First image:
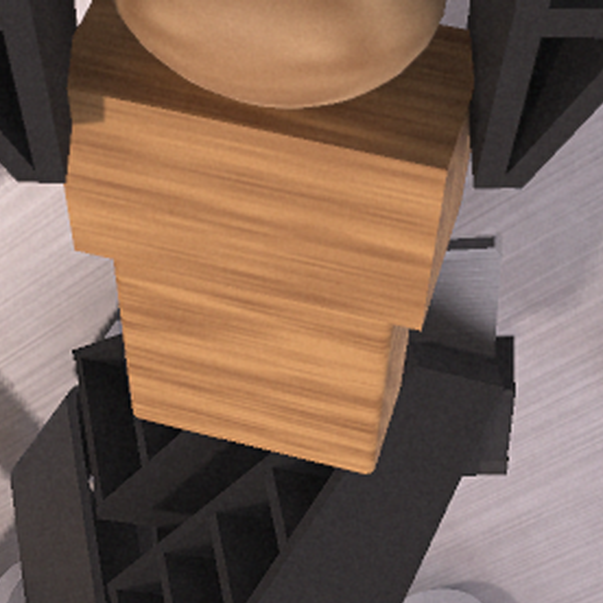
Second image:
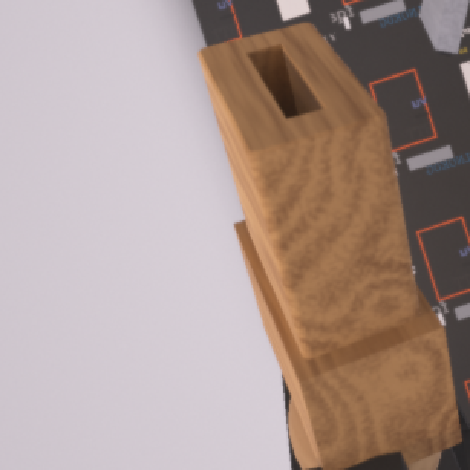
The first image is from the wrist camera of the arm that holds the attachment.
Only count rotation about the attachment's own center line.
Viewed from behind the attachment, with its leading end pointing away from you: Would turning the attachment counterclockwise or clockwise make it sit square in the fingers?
counterclockwise

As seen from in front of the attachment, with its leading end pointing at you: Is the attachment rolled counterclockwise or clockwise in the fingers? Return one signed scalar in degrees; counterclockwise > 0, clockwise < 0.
16.0

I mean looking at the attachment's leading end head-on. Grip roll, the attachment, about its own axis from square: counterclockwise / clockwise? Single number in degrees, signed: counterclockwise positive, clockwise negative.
16.0

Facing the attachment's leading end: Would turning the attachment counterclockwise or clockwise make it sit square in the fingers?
clockwise
